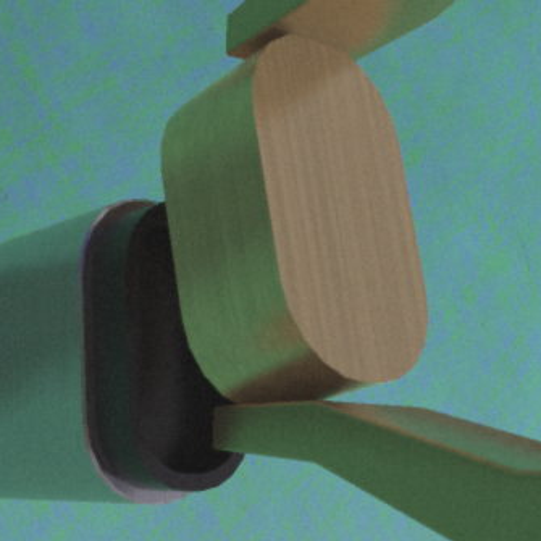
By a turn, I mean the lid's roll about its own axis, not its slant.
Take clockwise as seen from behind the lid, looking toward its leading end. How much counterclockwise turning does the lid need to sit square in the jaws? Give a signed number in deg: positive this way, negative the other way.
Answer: -4
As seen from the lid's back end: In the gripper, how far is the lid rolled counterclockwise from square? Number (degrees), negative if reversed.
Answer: 4
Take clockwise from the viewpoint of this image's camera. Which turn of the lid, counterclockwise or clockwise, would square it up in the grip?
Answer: Clockwise
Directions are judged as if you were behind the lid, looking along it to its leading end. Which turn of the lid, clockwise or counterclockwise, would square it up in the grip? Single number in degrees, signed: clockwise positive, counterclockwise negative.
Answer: 4
